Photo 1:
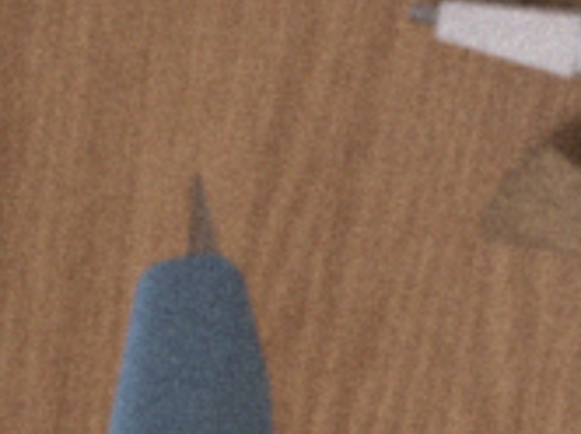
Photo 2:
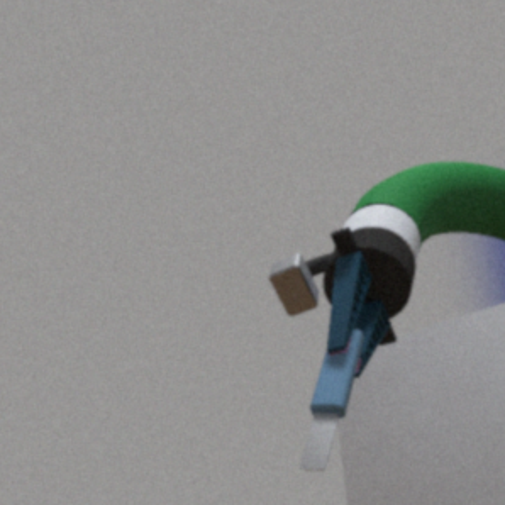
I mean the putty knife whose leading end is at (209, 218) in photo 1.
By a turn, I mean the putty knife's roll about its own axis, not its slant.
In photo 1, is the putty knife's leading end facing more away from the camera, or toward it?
away

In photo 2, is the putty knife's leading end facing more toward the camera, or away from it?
toward

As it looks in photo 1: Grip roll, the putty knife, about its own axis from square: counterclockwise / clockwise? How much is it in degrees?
counterclockwise, 14°

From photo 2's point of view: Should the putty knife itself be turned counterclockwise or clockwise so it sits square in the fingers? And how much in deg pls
counterclockwise, 14°
